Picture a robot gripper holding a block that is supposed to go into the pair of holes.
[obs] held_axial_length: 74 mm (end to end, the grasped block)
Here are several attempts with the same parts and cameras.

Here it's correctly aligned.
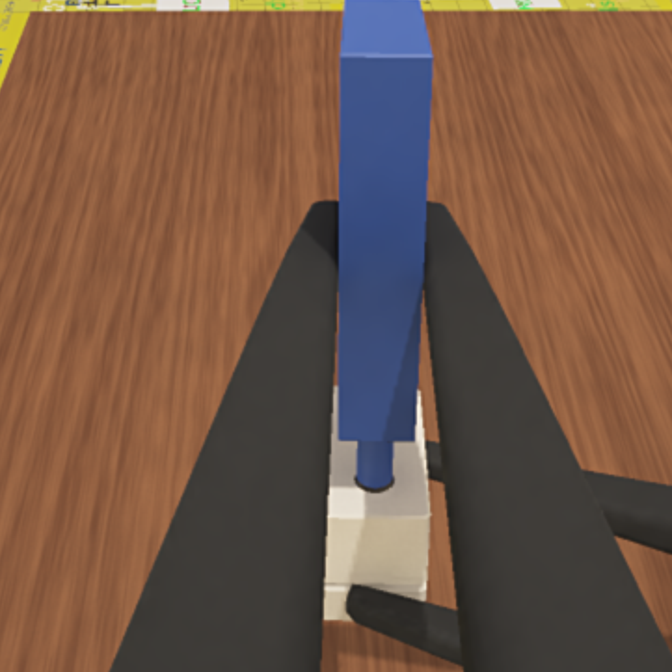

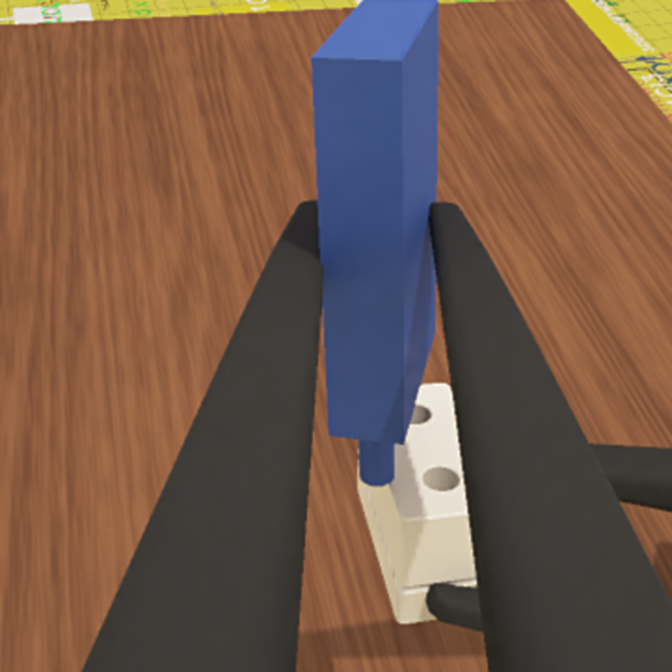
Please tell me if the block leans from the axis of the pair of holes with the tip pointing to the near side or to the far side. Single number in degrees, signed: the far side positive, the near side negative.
1

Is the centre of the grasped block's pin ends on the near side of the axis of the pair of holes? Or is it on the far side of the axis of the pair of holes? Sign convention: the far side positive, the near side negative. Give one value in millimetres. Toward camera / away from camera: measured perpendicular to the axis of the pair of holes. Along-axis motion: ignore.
-1.4

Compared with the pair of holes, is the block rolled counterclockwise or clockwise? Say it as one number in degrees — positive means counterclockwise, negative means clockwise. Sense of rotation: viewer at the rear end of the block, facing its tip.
-24

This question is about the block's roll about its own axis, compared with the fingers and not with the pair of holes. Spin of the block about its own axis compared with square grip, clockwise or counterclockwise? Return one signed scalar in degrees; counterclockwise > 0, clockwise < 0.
-12
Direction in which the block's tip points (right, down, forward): [0.03, 0.91, 0.42]

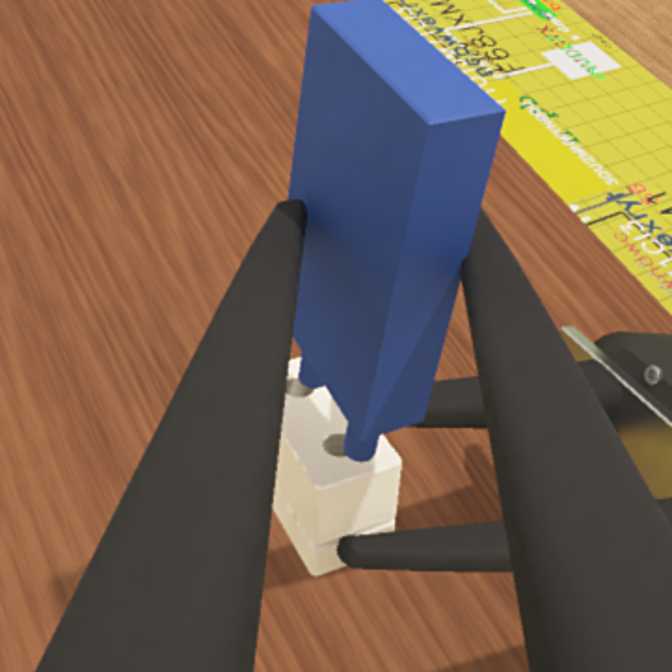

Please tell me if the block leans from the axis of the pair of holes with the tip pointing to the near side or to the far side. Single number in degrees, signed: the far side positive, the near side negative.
8

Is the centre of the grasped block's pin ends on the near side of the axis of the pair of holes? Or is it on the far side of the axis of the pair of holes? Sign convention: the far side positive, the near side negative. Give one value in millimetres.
-8.7

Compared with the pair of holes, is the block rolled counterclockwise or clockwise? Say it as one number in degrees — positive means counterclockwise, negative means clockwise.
2

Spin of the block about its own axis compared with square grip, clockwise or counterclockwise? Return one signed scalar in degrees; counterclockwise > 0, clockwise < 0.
29
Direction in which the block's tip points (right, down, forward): [-0.13, 0.79, 0.60]

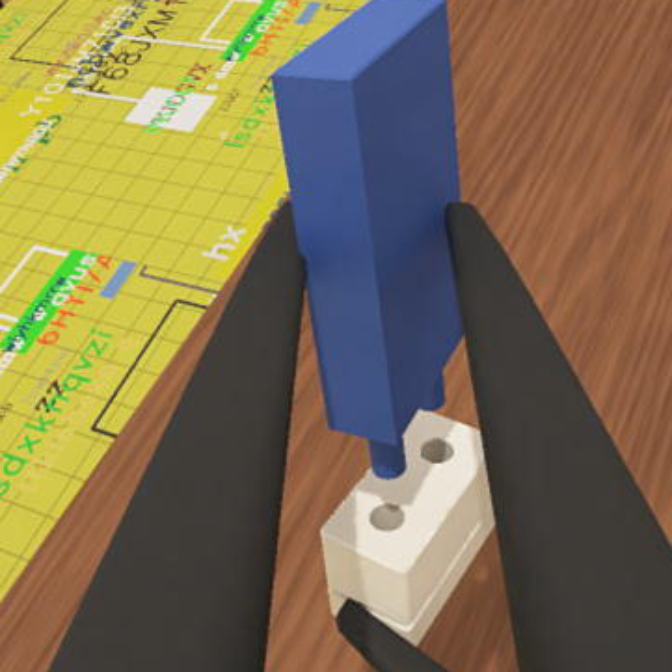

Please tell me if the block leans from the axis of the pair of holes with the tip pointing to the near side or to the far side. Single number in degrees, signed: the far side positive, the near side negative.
-3

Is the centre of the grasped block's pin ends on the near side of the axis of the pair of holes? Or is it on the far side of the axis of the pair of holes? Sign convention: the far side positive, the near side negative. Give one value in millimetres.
-0.1

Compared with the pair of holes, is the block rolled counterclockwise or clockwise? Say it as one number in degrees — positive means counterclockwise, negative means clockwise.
8

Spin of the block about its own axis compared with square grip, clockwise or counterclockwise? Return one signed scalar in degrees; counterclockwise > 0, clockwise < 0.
-25
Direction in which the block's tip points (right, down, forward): [0.12, 0.87, 0.47]

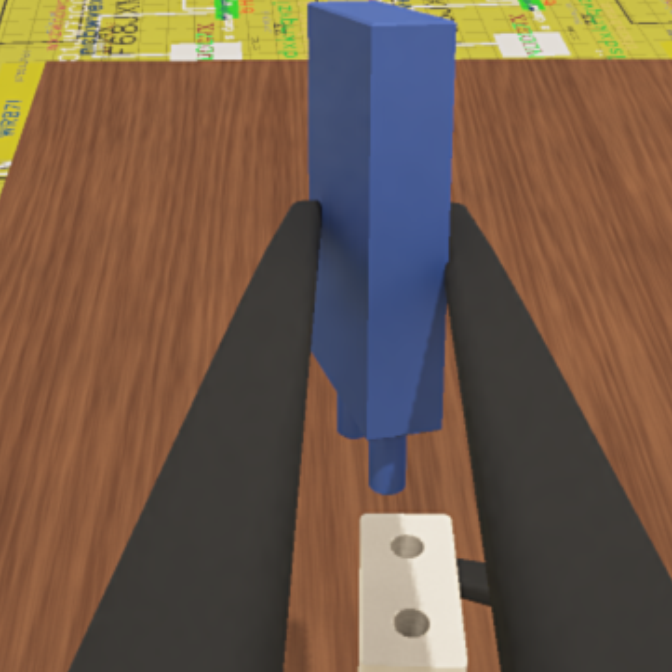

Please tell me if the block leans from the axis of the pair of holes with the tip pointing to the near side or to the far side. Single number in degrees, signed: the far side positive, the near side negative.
-8

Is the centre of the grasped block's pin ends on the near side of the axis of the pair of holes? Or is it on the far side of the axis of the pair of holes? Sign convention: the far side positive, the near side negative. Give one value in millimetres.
-0.7

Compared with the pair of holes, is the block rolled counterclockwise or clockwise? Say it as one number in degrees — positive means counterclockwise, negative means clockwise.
18

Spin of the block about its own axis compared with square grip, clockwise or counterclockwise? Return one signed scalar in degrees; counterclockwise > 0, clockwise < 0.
18
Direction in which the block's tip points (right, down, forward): [0.00, 0.96, 0.29]

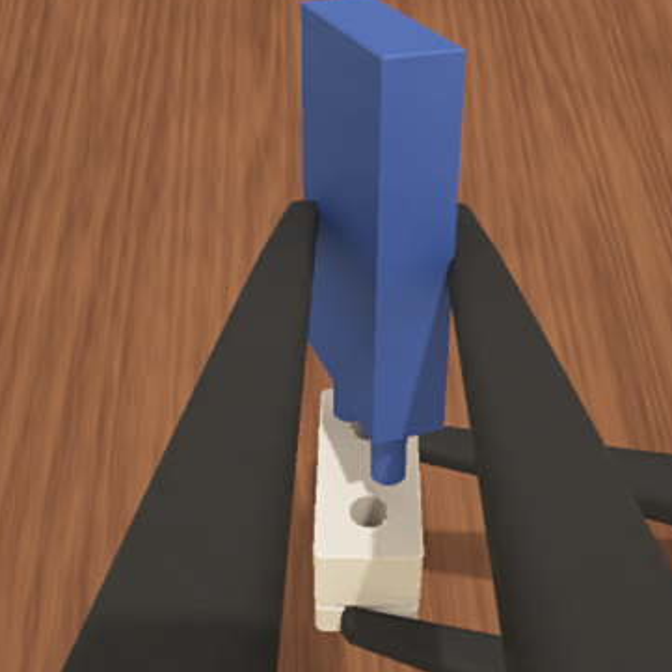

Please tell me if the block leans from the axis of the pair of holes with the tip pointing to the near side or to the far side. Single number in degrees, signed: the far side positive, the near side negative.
-13

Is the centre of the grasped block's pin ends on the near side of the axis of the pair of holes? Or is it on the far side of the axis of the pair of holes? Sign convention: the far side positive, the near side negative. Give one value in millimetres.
2.2

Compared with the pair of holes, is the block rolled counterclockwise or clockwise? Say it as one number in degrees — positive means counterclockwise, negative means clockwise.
21

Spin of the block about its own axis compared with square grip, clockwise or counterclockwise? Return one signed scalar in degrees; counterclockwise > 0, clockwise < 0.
21
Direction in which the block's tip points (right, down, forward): [-0.01, 0.91, 0.42]

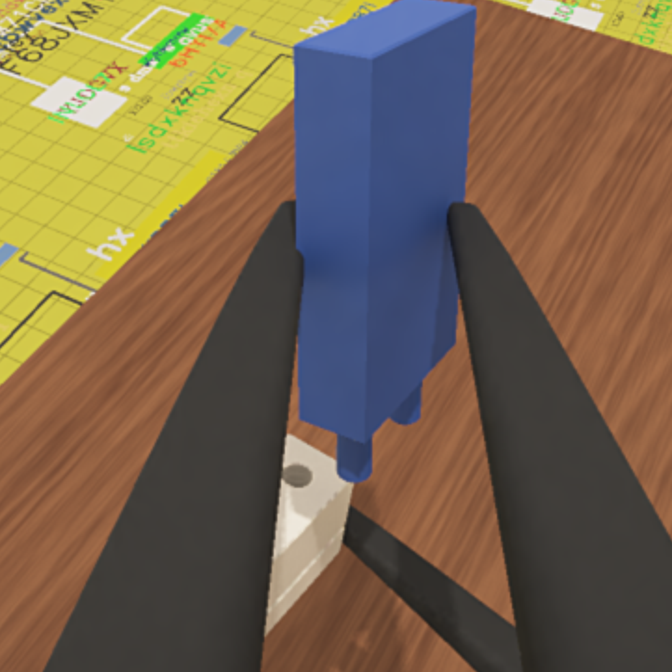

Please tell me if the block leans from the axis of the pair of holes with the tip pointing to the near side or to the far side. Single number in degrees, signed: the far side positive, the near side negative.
-4

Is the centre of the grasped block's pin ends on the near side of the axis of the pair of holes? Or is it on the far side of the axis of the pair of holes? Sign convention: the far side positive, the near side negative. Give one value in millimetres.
-6.0

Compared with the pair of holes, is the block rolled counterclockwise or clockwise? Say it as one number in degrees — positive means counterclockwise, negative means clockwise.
2

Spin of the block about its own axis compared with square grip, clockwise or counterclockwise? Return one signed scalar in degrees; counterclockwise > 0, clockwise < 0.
-29
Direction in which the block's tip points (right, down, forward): [-0.01, 0.91, 0.42]

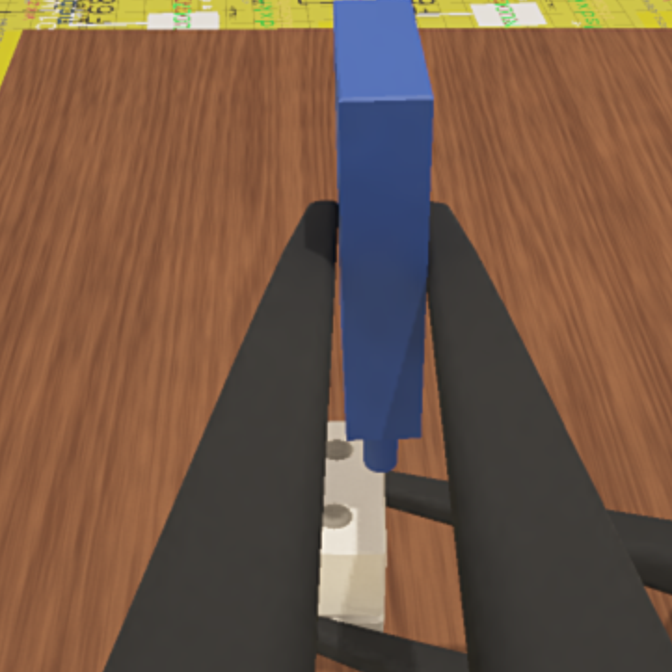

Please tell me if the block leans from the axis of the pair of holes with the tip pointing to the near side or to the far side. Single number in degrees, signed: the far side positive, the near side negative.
9

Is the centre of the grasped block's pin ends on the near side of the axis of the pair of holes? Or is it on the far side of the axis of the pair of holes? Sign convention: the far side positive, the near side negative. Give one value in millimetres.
3.1

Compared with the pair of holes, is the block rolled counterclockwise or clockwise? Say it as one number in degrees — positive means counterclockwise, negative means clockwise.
3

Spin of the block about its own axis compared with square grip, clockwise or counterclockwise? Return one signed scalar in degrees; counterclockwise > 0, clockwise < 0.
3
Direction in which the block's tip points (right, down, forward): [0.02, 0.83, 0.55]
